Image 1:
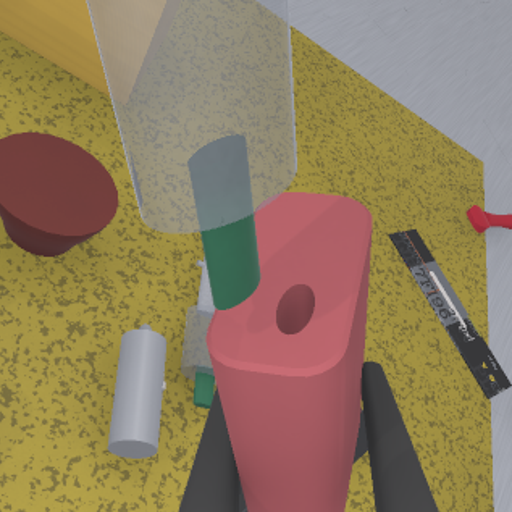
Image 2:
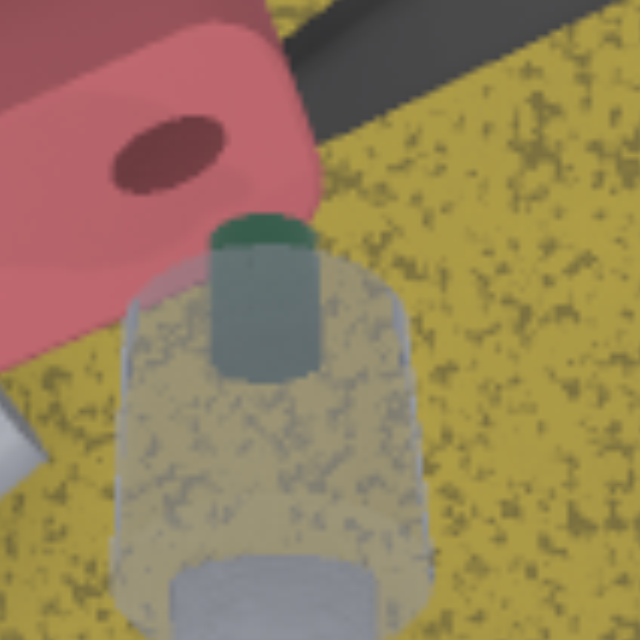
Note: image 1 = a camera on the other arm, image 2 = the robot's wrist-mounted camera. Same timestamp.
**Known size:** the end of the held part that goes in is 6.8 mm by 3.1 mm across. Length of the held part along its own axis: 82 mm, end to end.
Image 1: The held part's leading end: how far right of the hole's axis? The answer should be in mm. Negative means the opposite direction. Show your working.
Tip at (237, 291), hole at (295, 308)
Gap along the axis ≈ 5.4 mm
Pushed straight in, it lands at (244, 328)
Its miss has a component of 53.5 px left
Scale that way ≈ 9.36 px/mm
Offset = 53.5 / 9.36 = 5.7 mm
=> -5.7

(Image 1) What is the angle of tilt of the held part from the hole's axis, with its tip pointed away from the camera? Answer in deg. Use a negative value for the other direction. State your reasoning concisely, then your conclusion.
Tip at (237, 291)
20 mm back along its center line: (207, 76)
If it were straight, that would be at (204, 91)
The difference has a component of 17.2 px away from the camera
At about 6.6 px/mm, that's 17.2 / 6.6 = 2.6 mm
Its tail end leans asin(2.6 / 20) = 7° that way, so its tip points towards the camera
=> -7

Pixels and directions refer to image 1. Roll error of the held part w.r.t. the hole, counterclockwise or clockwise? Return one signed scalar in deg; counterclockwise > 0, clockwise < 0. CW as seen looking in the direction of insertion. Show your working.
Across its tip, its midline runs from (225, 287) to (250, 296)
Matched to the hole, that would run from (223, 290) to (252, 293)
So it's rolled about 20° clockwise
=> -20

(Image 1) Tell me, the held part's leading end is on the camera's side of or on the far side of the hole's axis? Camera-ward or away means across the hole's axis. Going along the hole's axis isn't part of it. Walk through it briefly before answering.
Image 1: tip at (237, 291), hole at (295, 308)
Image 2: tip at (262, 235), hole at (168, 155)
Let g be the gap along the axis, d the offset away from image 1's camera, and s the offset to the right in image 1
s ≈ -5.7 mm
In image 1 it looks 2.0 mm out along the axis: 0.7 g + 0.71 d + 0.04 s = 2.0
In image 2 it looks 4.6 mm across the axis (right is positive): -0.88 d - 0.47 s = 4.6
Solving: g = 5.4 mm, d = -2.2 mm
=> camera's side
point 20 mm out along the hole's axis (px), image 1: (284, 136)
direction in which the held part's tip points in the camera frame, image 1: [0.04, 0.70, 0.71]
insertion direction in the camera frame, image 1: [0.03, 0.61, 0.80]
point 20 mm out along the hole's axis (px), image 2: (201, 298)
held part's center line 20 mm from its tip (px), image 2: (267, 413)
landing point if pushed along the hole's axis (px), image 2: (252, 199)
